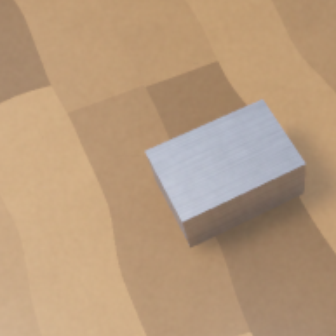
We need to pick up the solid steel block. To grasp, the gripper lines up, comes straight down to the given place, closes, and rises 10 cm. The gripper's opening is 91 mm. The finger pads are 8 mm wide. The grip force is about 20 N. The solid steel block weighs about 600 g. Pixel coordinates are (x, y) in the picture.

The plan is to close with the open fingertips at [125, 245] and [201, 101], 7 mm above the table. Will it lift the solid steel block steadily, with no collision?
No
